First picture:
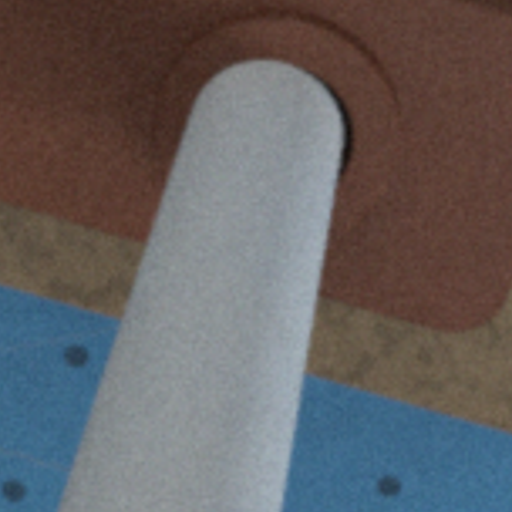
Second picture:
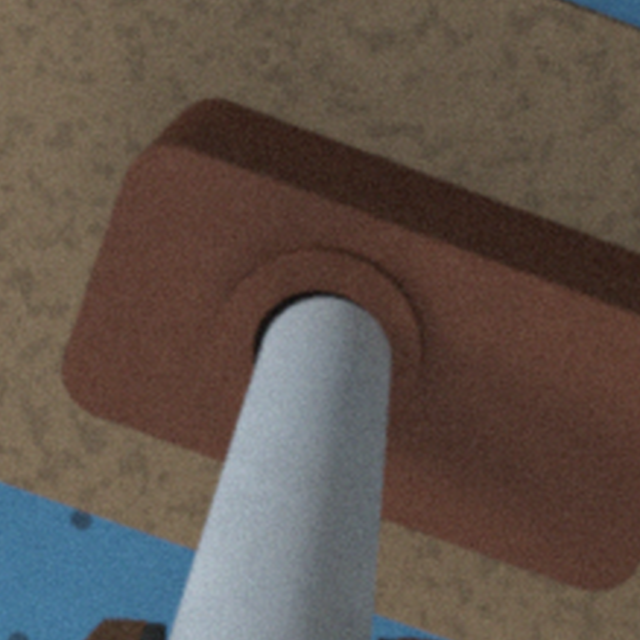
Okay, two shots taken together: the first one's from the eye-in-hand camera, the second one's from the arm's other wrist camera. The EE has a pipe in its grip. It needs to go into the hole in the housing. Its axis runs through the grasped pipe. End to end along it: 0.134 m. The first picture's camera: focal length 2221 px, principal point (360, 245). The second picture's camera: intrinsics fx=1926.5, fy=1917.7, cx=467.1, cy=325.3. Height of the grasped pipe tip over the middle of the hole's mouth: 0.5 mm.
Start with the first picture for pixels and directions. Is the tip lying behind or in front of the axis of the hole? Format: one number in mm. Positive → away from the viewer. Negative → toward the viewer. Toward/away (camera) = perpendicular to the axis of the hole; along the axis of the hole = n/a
-1
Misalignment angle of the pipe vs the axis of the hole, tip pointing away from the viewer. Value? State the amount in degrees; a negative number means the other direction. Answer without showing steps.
-1
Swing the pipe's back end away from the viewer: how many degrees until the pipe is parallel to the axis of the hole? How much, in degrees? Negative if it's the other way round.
-1
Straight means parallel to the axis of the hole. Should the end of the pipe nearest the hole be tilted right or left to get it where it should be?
left
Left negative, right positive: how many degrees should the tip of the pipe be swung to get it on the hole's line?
-2°
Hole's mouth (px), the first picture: (276, 137)
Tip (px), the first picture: (265, 132)
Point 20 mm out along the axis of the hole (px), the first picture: (266, 199)
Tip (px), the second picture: (326, 360)
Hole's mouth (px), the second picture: (318, 353)
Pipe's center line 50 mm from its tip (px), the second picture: (305, 468)
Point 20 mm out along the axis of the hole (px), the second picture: (305, 393)
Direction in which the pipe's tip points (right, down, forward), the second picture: [-0.02, -0.25, 0.97]
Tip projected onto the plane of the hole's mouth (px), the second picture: (326, 359)
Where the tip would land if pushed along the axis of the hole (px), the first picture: (266, 131)
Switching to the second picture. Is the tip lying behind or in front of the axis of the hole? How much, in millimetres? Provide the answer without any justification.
Behind, 1 mm
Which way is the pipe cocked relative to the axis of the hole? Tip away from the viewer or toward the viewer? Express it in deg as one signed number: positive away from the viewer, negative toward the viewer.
+1
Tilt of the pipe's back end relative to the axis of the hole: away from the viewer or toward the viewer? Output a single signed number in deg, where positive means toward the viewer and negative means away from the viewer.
+1
